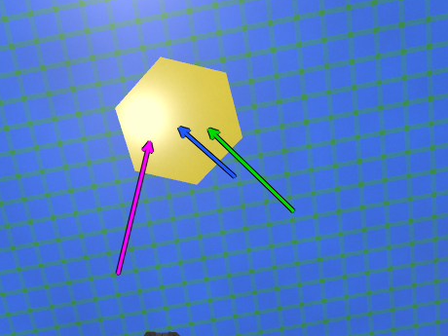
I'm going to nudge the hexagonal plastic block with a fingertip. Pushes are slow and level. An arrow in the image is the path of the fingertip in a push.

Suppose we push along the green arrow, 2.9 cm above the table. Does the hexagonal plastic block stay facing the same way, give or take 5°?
No
